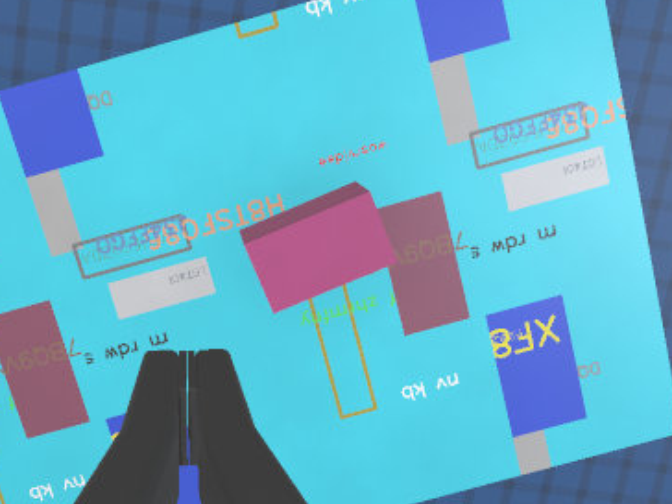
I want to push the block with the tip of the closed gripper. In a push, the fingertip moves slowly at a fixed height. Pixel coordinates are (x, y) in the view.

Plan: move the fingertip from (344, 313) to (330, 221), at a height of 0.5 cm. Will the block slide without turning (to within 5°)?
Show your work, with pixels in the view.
In the view, it goes mostly up.
The center of mass is at (315, 245). Projected to the push's height, it's at (312, 241).
The push's line passes right of the center of mass.
Pushing up, right of the center of mass, turns it counterclockwise.
Answer: No.
